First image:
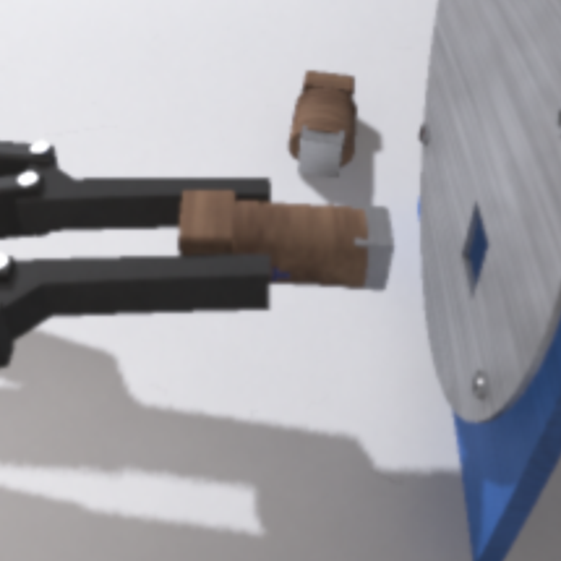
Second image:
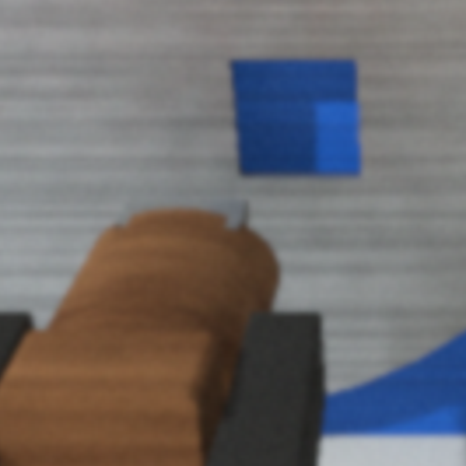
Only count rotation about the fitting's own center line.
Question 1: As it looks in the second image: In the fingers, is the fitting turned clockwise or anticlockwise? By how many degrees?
1 deg clockwise
